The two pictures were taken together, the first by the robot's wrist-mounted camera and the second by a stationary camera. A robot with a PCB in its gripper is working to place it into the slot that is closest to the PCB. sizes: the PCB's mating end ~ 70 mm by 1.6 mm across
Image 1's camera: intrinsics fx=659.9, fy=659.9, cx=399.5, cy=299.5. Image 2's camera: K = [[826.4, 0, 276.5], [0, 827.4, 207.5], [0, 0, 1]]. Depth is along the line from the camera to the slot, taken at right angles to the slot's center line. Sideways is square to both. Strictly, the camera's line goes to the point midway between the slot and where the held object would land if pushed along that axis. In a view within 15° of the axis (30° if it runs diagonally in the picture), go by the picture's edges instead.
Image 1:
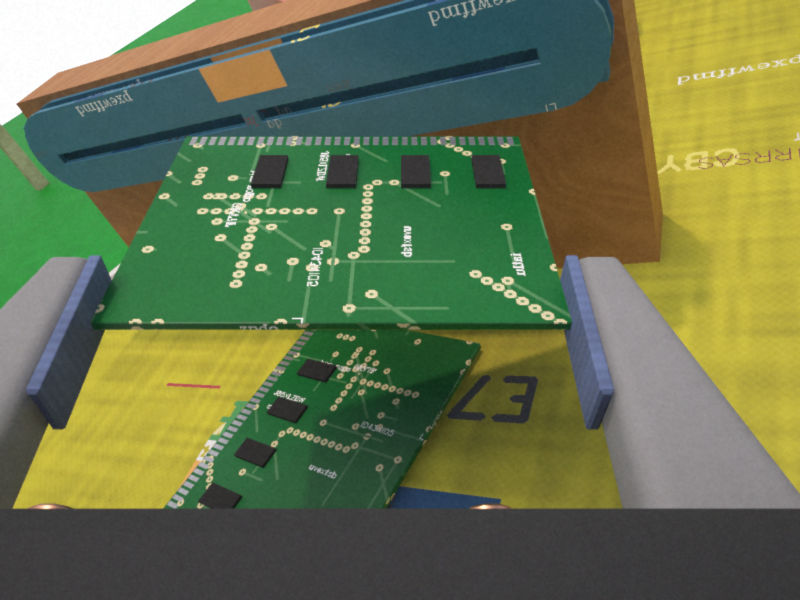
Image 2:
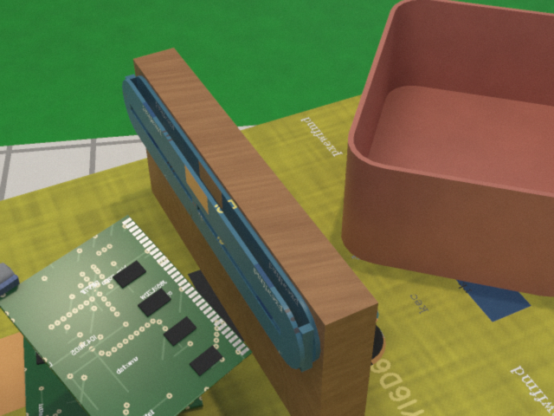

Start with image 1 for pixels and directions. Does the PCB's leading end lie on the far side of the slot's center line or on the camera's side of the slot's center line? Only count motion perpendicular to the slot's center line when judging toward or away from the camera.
far side
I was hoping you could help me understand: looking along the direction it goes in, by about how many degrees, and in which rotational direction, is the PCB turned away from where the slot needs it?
21° clockwise
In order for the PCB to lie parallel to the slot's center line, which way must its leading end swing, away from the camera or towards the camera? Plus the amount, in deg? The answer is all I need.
14 deg towards
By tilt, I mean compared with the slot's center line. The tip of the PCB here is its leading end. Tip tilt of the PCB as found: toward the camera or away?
As found, the tip is tilted 14° away from the camera.
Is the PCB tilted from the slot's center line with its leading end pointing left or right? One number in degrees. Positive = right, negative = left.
-12
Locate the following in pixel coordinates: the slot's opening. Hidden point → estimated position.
[383, 89]
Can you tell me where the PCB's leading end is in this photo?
[352, 139]
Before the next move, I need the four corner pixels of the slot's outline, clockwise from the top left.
[256, 111], [536, 48], [539, 62], [262, 121]
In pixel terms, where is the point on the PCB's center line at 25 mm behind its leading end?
[345, 204]
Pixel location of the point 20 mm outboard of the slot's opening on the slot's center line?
[353, 136]
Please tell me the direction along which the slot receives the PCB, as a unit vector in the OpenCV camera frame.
[0.30, -0.70, 0.65]
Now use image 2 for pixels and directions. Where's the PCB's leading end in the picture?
[188, 282]
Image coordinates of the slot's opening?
[235, 264]
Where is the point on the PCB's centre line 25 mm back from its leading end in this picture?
[135, 321]
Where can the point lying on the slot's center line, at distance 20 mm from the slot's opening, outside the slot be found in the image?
[186, 283]
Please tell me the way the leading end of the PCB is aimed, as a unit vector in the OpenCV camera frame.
[0.70, -0.50, 0.52]
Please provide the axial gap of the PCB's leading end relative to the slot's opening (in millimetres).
18.6
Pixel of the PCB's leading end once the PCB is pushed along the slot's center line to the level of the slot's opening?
[234, 265]
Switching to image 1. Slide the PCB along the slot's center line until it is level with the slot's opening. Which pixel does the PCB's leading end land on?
[380, 95]
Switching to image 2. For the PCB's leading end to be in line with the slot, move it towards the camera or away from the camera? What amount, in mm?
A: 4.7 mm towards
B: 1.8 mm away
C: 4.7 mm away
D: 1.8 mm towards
D
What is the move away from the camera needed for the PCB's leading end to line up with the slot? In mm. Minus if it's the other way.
-1.8
